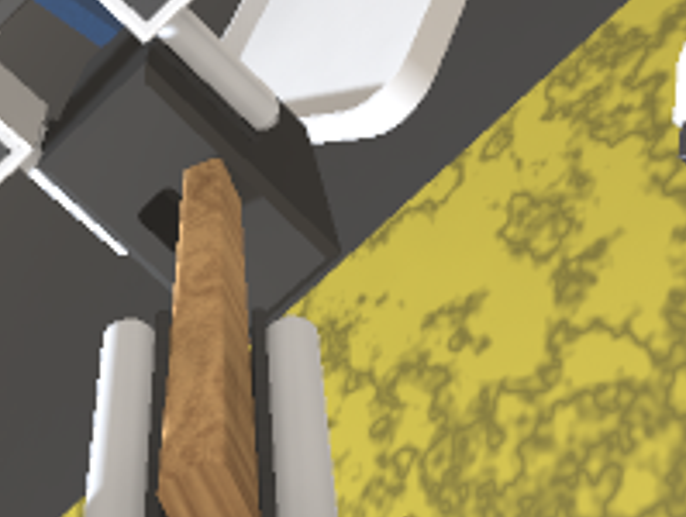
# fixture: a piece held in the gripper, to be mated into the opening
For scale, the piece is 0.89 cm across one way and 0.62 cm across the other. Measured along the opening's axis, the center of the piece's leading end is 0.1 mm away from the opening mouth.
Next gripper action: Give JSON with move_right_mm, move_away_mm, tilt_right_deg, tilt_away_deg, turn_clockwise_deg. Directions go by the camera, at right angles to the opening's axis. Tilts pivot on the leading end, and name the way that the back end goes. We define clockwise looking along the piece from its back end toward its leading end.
{"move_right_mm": -5.4, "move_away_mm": 5.7, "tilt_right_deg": 0, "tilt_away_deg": 0, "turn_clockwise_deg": -21}

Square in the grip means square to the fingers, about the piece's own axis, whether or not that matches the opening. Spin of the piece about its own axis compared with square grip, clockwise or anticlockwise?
anticlockwise

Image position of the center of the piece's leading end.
(212, 188)

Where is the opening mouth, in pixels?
(174, 221)

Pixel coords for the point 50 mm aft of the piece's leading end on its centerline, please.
(211, 379)

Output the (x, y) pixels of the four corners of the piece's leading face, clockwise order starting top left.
(181, 171), (219, 155), (242, 206), (205, 221)

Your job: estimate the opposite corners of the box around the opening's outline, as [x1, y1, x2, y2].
[133, 183, 215, 259]

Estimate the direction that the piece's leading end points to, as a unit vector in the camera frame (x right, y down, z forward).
[-0.03, -0.24, 0.97]

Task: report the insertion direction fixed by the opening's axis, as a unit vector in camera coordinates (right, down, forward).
[-0.03, -0.24, 0.97]

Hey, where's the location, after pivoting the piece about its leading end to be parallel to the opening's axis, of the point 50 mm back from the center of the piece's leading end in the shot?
(211, 379)

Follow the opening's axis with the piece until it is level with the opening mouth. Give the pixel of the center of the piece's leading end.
(212, 188)
